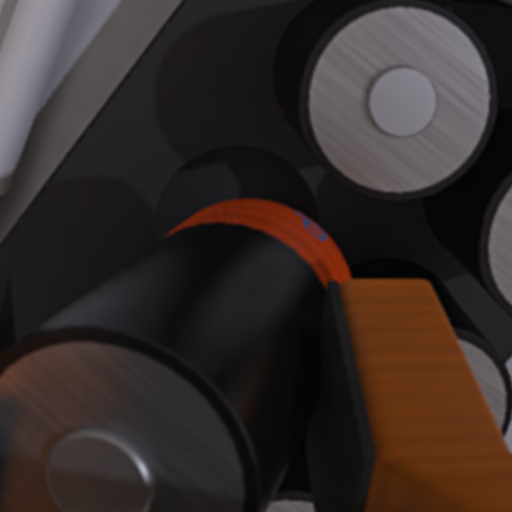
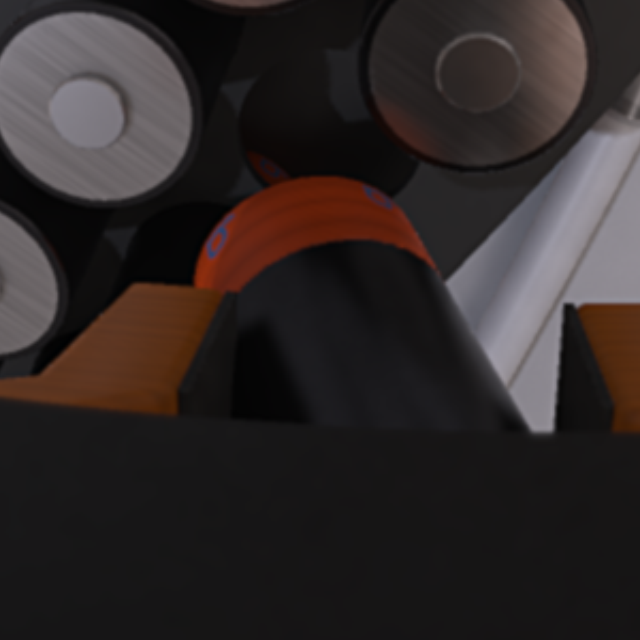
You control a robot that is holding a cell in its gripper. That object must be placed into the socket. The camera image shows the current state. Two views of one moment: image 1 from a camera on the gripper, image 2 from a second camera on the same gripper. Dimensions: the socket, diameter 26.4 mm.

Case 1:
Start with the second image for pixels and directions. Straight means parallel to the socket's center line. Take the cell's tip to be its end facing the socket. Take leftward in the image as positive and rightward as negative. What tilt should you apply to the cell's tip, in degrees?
-18°
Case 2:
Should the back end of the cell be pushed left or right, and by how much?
Left, 18°
